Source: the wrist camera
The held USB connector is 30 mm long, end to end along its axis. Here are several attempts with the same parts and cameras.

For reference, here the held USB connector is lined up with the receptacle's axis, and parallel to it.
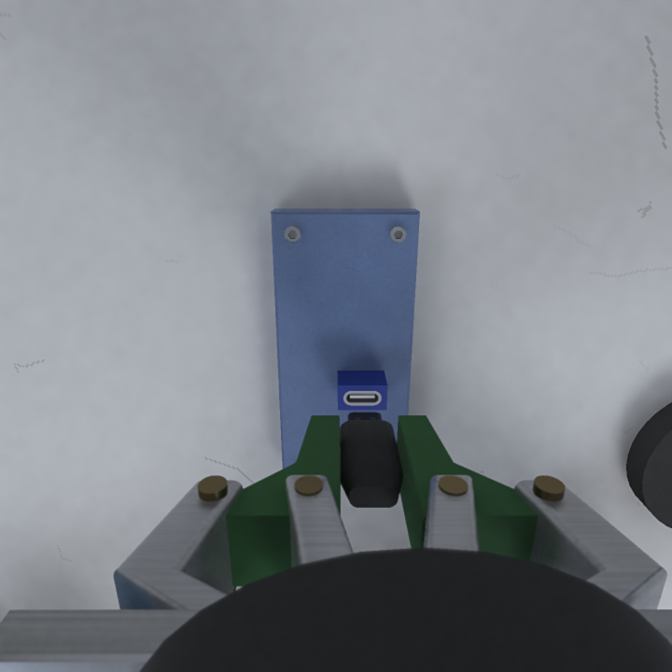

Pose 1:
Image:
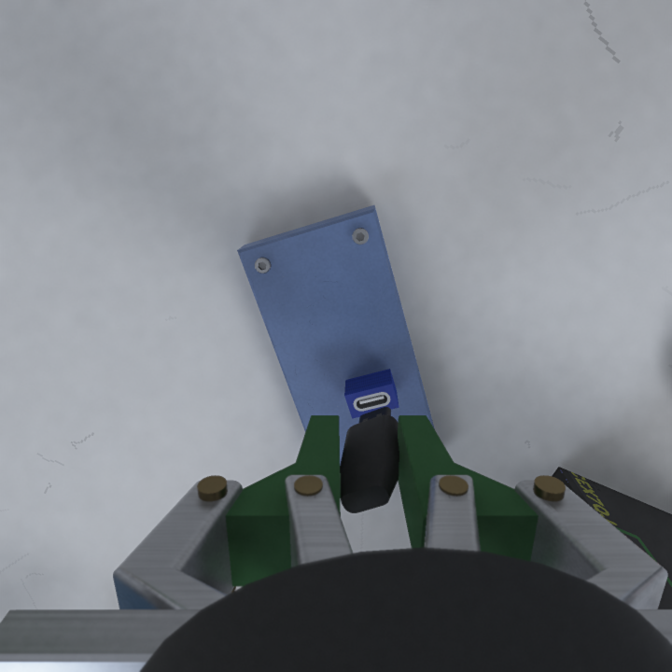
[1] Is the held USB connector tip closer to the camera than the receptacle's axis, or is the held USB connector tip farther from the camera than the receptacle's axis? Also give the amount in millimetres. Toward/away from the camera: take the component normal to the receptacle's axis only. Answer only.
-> closer, 2.1 mm

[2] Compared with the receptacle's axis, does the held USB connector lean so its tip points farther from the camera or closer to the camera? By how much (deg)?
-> closer, 1.2°

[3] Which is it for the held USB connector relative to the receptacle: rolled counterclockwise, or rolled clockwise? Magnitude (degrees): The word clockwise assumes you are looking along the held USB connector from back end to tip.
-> counterclockwise, 9.5°

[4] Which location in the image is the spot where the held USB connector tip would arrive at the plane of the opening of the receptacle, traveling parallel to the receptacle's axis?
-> x=374, y=394

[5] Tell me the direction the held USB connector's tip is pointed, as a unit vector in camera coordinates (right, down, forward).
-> [0.14, -0.38, 0.92]

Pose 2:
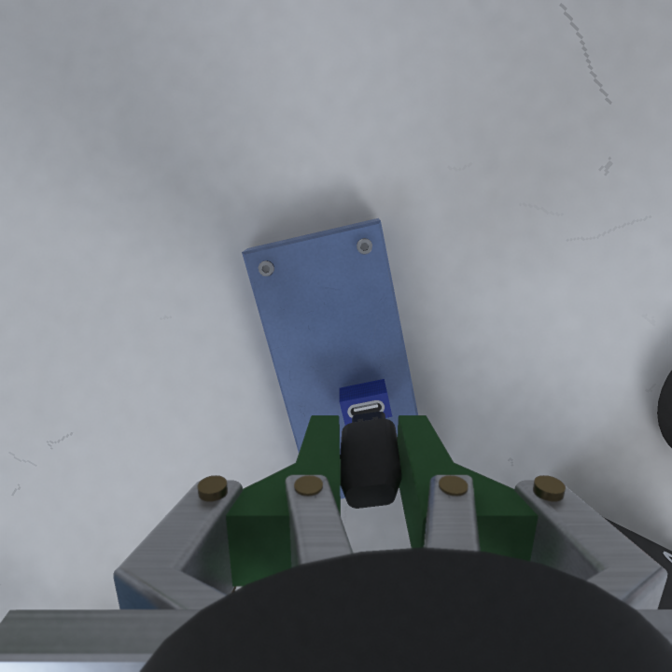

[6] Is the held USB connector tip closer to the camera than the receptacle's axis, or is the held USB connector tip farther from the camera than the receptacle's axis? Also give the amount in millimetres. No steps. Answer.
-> closer, 3.3 mm

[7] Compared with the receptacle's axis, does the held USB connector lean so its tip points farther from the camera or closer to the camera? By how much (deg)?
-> closer, 1.4°

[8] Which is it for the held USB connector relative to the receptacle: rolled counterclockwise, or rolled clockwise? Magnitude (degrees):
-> clockwise, 2.2°

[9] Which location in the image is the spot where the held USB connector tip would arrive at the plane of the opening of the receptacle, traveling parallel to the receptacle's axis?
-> x=366, y=398

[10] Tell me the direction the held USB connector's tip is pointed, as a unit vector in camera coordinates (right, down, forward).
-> [0.05, -0.33, 0.94]

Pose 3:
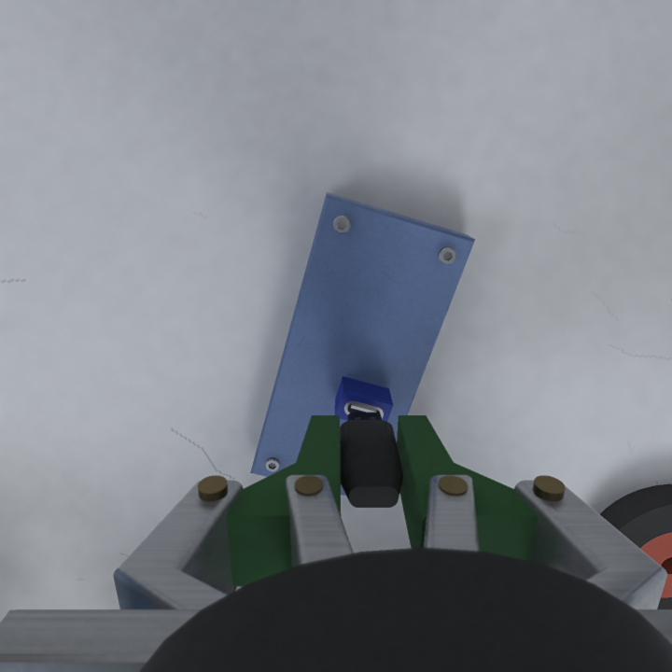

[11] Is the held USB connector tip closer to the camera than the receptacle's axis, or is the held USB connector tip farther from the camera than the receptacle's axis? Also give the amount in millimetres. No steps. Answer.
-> closer, 0.1 mm

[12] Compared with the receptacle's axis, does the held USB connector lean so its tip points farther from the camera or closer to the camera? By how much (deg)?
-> 0.0°

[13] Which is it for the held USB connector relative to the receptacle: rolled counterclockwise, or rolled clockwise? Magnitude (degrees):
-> counterclockwise, 16.2°

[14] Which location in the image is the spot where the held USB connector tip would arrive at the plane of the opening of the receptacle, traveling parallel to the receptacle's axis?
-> x=363, y=411

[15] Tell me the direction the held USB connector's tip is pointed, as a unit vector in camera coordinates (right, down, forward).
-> [0.00, -0.34, 0.94]

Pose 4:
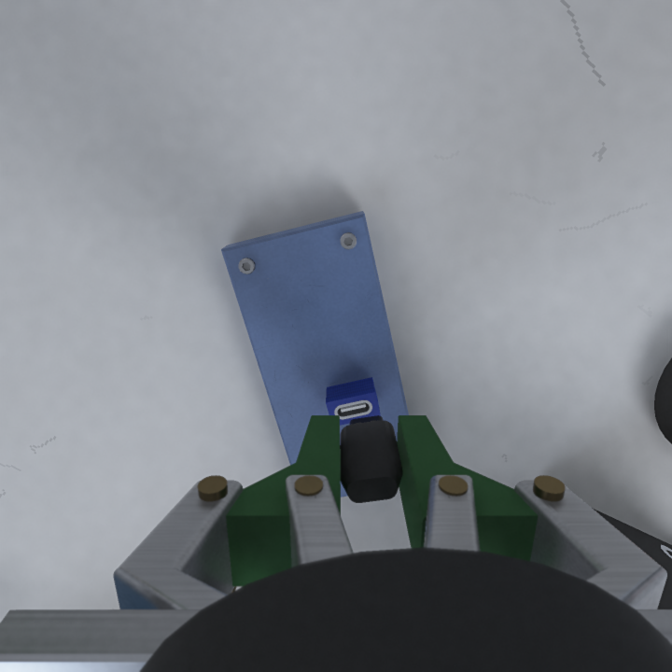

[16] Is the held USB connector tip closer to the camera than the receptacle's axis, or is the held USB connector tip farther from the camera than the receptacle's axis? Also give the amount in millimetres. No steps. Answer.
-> closer, 0.4 mm

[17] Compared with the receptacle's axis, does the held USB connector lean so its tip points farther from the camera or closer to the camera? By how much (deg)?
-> farther, 4.9°

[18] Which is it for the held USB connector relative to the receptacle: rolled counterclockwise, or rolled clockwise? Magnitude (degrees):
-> clockwise, 4.2°

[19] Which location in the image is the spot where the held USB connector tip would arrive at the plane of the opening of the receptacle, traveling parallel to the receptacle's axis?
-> x=364, y=407

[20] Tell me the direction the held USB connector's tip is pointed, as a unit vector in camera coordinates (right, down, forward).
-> [0.02, -0.24, 0.97]

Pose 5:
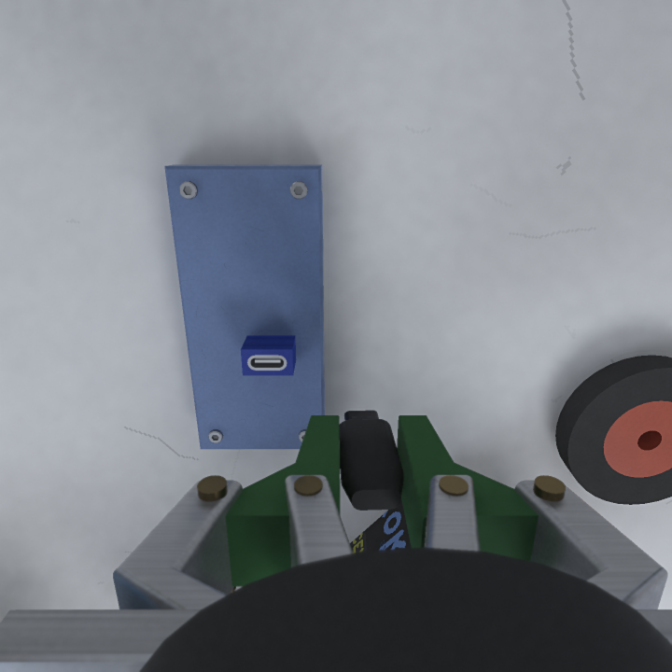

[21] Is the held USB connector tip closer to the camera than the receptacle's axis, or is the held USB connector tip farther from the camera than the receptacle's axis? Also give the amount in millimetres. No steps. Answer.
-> farther, 7.2 mm

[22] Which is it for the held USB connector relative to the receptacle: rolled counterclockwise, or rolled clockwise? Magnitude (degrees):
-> 0.0°

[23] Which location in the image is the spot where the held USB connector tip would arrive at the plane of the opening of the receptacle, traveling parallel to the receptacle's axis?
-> x=359, y=396

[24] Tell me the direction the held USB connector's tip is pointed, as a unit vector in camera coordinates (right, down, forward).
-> [-0.05, -0.38, 0.93]

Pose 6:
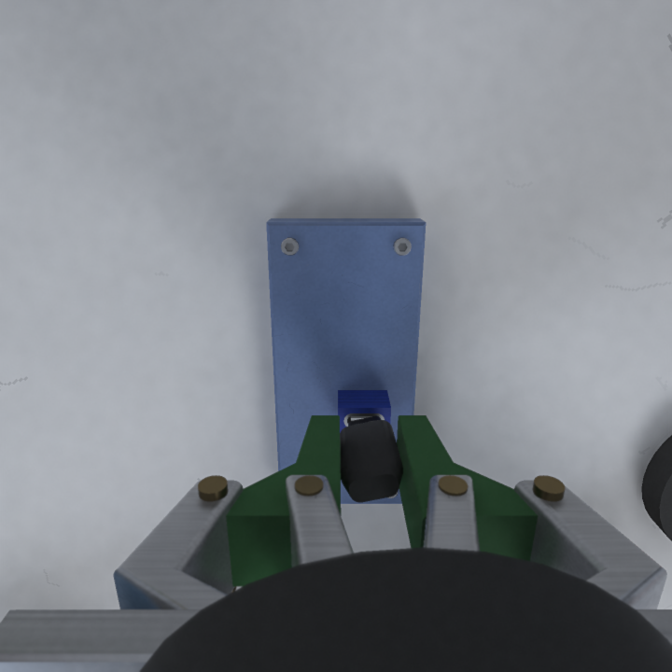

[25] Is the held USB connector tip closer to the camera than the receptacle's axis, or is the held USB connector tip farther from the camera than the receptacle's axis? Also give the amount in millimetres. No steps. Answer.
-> 0.0 mm

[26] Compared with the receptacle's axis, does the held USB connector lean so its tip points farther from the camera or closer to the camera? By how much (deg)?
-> farther, 6.9°

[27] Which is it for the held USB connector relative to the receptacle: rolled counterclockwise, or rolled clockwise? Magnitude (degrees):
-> counterclockwise, 12.3°

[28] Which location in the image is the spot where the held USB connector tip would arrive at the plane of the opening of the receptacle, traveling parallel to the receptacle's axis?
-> x=364, y=420

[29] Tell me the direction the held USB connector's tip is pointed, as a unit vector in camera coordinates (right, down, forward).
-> [0.00, -0.23, 0.97]
